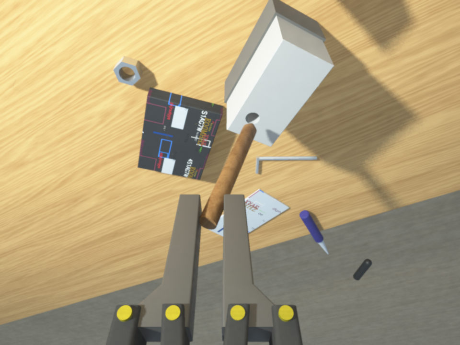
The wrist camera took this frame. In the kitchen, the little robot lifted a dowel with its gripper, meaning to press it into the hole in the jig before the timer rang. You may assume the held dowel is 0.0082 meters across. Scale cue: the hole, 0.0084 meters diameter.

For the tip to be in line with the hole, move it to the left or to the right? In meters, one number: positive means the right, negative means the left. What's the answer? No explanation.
0.0007
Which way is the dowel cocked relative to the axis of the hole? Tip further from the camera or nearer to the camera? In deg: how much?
further, 3 deg
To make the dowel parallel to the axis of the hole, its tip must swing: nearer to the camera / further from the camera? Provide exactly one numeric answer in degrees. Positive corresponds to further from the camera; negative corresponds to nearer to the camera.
-3
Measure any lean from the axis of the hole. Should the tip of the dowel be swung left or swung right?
It should be swung left.
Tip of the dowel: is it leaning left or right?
Right.
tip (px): (251, 124)
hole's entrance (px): (252, 118)
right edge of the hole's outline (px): (259, 117)
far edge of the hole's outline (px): (253, 124)
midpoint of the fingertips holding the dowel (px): (212, 205)
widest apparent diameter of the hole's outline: 14 px
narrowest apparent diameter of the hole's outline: 12 px
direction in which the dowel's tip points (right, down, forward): [0.31, -0.67, 0.67]
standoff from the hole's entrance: 0.0067 m
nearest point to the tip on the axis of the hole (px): (253, 125)
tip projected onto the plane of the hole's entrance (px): (251, 117)
